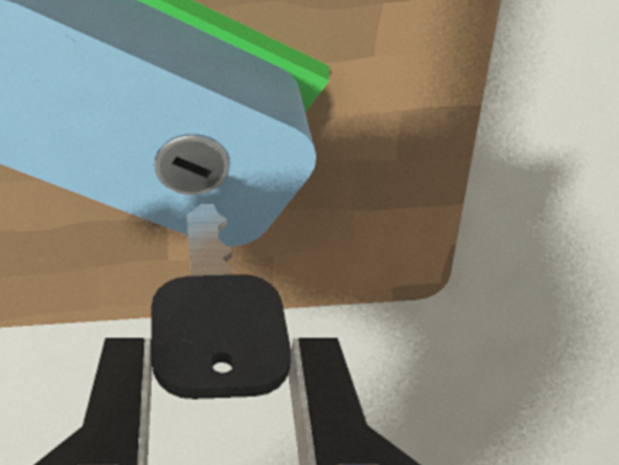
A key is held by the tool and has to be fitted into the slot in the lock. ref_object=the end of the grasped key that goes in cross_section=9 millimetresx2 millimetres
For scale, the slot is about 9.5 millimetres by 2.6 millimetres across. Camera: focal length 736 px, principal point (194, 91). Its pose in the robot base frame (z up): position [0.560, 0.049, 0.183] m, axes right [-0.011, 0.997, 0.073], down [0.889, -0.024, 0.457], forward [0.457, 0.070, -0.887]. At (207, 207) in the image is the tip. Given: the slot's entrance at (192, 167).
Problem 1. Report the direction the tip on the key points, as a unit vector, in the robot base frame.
[-0.11, 0.02, -0.99]
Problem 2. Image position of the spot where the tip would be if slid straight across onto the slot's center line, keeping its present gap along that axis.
(192, 202)
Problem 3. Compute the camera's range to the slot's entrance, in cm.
17.1 cm
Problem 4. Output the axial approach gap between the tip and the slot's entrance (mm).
12 mm
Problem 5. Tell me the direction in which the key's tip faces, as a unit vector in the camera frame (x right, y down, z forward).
[-0.05, -0.56, 0.83]
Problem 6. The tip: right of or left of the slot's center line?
Right
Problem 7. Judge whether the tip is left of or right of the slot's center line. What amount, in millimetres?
Right, 3 mm
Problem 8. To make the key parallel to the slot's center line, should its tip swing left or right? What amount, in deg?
Right, 2°
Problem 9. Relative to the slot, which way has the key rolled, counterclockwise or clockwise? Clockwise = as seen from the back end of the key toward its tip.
Counterclockwise
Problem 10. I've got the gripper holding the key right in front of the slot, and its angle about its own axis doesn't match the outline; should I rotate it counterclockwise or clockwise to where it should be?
Rotate it 28° clockwise.
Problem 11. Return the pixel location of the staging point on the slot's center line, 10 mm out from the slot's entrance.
(192, 195)
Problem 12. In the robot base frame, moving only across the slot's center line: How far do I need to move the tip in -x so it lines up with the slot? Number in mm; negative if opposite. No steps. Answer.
1
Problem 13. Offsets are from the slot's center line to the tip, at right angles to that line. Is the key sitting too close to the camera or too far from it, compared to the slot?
Too far
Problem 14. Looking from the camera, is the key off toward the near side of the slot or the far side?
Far side
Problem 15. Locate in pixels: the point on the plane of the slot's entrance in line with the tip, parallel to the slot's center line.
(205, 172)
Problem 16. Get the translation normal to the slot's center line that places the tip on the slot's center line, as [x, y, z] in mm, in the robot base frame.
[-1.4, -3.1, 0.0]
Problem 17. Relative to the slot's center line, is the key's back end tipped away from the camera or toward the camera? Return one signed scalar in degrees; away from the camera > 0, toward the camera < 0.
1
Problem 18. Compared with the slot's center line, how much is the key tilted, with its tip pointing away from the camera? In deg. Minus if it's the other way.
-1
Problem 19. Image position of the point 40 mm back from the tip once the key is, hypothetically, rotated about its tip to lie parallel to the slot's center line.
(214, 363)
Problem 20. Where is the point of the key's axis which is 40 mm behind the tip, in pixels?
(222, 365)
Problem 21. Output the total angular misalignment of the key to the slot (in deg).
2°
